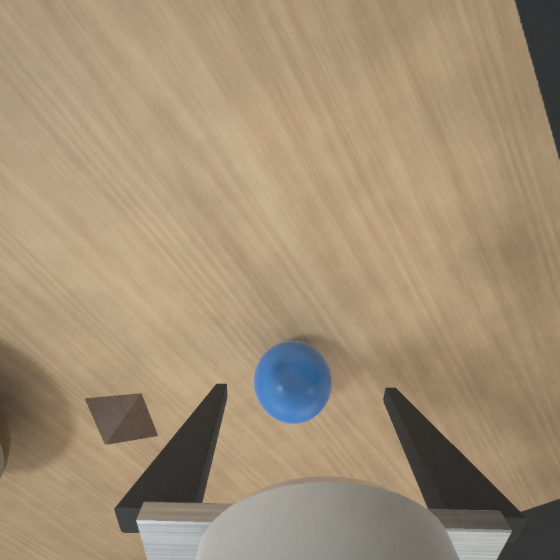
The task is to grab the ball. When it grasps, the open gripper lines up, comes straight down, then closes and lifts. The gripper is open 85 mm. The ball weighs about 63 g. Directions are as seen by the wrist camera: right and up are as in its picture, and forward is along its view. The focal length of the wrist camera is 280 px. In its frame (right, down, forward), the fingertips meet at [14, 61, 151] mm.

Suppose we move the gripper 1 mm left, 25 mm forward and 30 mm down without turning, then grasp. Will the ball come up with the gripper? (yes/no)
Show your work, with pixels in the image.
Open fingertips: [232, 421] and [367, 424]
Their height above the table: 67 mm
Way in: clear.
Between the pads: nothing. They close 9 mm short of it.
Answer: no

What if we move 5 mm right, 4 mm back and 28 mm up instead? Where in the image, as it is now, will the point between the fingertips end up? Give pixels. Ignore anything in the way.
[316, 340]

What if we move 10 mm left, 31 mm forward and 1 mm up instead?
[285, 370]

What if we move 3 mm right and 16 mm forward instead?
[307, 381]
